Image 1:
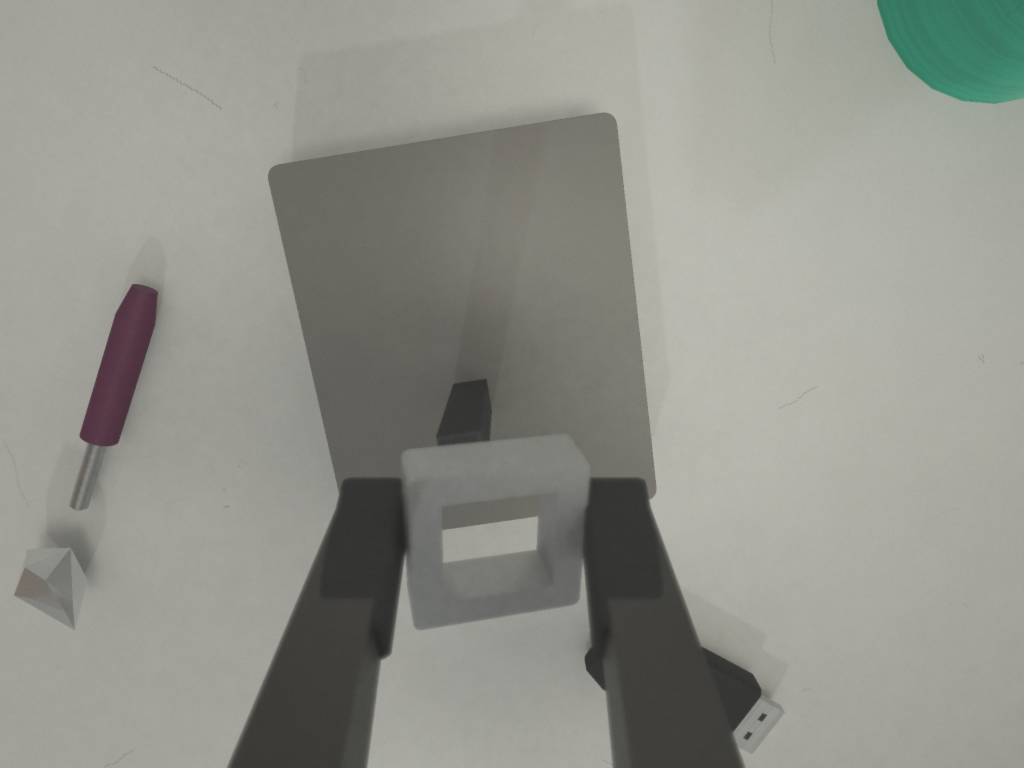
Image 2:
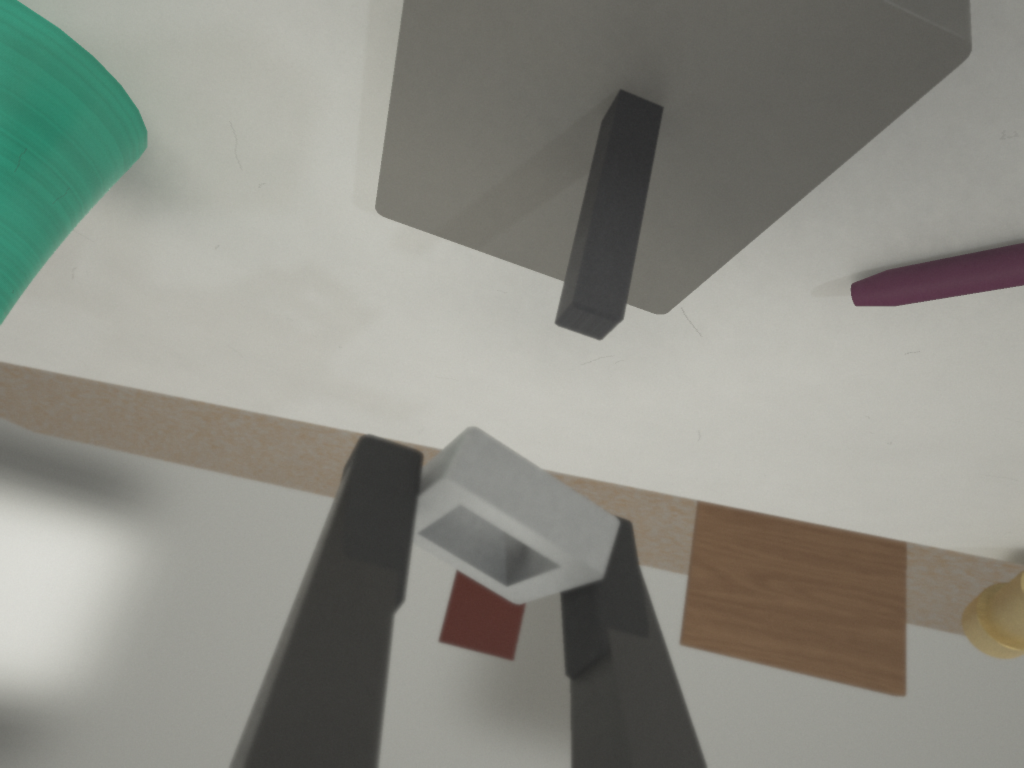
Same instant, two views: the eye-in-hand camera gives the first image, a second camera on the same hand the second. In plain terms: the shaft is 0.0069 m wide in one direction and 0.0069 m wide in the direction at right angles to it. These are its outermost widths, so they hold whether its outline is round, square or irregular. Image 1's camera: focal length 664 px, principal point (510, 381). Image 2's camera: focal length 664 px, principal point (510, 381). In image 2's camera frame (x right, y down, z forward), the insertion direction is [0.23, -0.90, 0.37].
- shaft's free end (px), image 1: (461, 456)
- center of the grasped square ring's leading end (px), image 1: (487, 513)
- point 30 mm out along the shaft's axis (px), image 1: (444, 549)
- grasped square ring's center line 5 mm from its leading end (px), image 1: (496, 538)
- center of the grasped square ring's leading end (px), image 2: (507, 498)
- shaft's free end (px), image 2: (587, 324)
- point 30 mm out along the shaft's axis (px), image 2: (537, 560)
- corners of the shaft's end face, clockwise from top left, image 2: (574, 307), (618, 323), (599, 340), (558, 326)
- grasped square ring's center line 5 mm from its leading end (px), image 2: (491, 536)
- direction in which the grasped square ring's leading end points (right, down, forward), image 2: [0.36, -0.73, 0.58]
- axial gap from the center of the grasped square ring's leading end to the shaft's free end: 24 mm
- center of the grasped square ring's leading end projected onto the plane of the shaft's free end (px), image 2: (550, 315)
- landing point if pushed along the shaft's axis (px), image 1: (491, 446)

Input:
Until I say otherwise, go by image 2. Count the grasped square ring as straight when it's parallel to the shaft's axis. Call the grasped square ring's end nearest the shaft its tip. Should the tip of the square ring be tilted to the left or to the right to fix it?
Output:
The tip should be tilted to the left.

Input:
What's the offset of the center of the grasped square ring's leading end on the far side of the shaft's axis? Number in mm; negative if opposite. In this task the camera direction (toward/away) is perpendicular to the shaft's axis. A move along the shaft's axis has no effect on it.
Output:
0

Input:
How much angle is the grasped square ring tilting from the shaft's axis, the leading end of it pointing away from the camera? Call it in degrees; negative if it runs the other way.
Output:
15.0

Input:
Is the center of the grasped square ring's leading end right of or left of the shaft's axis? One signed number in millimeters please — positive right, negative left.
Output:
-5

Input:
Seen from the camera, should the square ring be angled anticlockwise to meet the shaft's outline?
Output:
Yes

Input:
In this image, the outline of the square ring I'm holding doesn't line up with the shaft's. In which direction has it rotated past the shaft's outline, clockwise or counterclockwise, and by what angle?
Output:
Clockwise, 8.7°.

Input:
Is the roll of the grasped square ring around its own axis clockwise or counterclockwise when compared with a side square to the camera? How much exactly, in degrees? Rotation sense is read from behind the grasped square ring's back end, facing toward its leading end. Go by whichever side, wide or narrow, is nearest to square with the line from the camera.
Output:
clockwise, 17.8 degrees

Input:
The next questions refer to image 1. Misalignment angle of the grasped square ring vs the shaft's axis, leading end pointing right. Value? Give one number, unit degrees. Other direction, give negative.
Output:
-15.0

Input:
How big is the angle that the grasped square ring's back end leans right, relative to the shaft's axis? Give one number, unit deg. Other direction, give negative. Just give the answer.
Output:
15.0
